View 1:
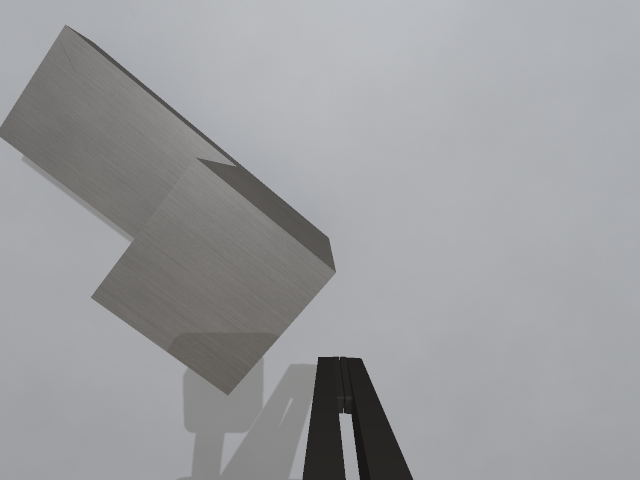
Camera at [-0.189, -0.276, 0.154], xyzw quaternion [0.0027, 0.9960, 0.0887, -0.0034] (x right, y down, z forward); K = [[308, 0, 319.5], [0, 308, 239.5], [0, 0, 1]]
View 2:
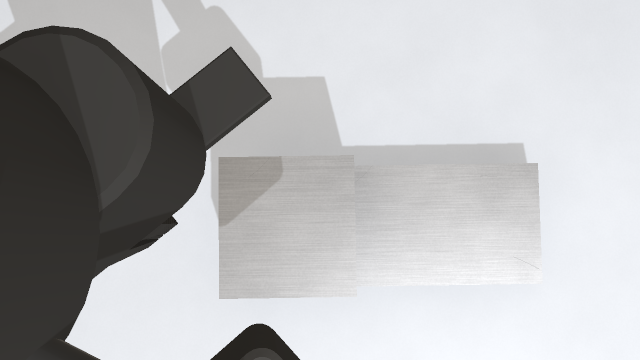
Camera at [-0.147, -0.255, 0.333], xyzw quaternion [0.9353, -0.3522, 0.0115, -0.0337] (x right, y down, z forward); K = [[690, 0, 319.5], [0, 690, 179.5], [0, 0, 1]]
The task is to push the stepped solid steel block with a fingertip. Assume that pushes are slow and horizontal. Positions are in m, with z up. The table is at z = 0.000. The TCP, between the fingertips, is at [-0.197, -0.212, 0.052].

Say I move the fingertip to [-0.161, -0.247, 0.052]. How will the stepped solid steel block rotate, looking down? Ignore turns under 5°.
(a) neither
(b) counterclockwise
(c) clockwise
a

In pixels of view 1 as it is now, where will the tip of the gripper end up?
[237, 272]
